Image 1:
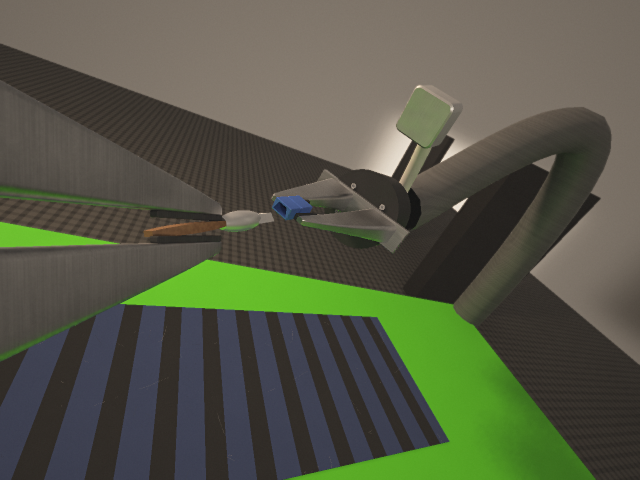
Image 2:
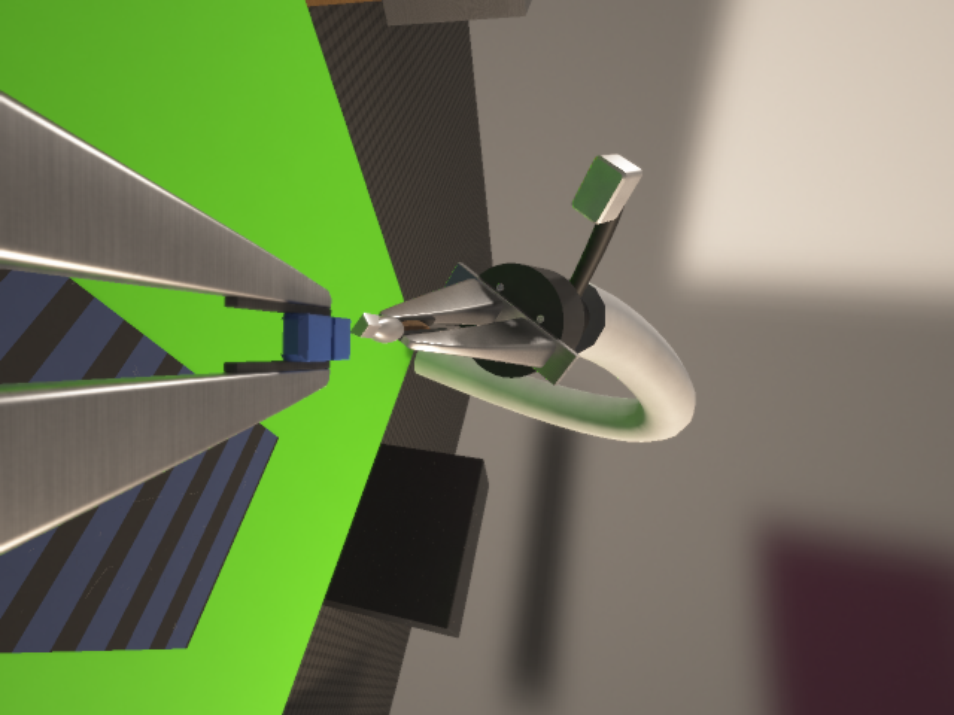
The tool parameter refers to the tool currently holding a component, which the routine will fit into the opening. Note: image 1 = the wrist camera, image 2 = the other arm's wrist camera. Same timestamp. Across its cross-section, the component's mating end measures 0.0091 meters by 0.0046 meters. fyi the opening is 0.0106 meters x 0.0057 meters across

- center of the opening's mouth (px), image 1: (281, 208)
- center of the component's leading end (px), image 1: (267, 217)
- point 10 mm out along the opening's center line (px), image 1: (269, 209)
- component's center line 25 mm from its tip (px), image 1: (232, 222)
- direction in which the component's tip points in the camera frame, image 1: [0.55, -0.17, 0.82]
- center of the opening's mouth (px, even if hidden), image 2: (339, 338)
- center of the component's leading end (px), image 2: (360, 327)
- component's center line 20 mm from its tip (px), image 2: (385, 329)
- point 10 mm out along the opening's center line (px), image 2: (355, 339)
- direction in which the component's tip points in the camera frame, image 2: [-0.26, 0.04, -0.96]
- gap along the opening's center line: 15.1 mm
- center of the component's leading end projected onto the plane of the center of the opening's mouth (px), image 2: (337, 324)
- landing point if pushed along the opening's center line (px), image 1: (285, 214)
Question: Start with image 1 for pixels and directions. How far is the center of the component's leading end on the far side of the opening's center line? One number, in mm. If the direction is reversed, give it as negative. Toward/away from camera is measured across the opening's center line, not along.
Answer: -2.6
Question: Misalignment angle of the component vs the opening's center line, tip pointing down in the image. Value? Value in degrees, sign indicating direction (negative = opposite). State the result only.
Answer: 0
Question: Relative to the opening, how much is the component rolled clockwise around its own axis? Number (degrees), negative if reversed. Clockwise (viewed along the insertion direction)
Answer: -37
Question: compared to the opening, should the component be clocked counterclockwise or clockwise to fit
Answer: clockwise
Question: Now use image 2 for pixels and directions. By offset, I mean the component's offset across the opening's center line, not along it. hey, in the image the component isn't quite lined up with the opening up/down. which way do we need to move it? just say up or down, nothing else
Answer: down
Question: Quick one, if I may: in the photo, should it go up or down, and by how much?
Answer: Down, 4.4 mm
